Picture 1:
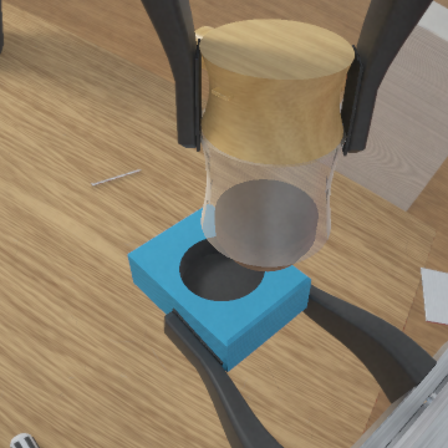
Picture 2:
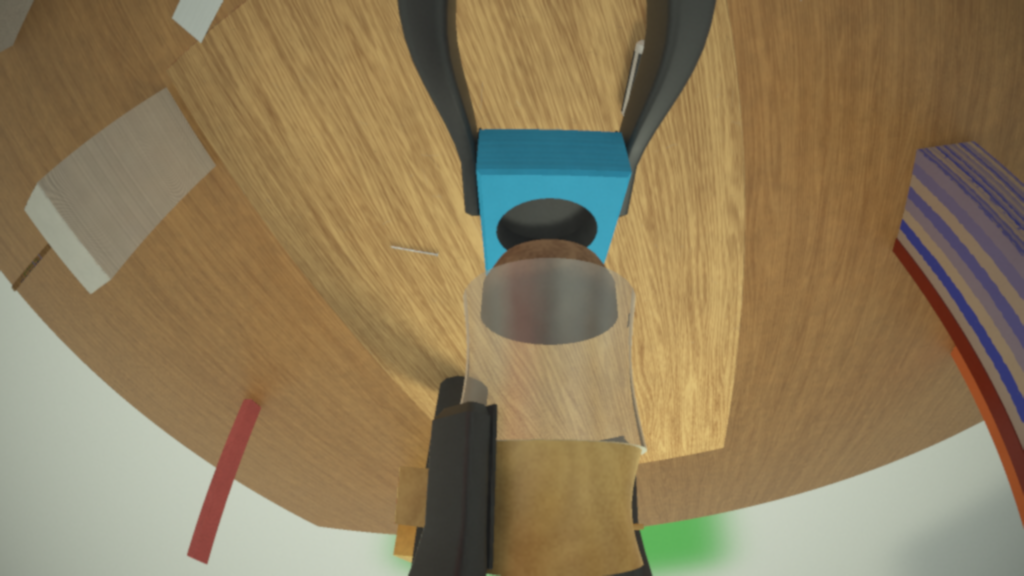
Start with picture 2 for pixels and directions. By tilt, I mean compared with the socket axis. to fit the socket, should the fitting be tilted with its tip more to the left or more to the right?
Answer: left
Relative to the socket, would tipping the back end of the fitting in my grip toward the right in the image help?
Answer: Yes
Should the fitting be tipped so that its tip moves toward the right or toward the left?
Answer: Its tip should move toward the left.
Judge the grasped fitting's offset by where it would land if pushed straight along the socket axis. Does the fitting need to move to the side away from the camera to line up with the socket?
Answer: Yes
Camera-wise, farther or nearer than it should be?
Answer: Nearer
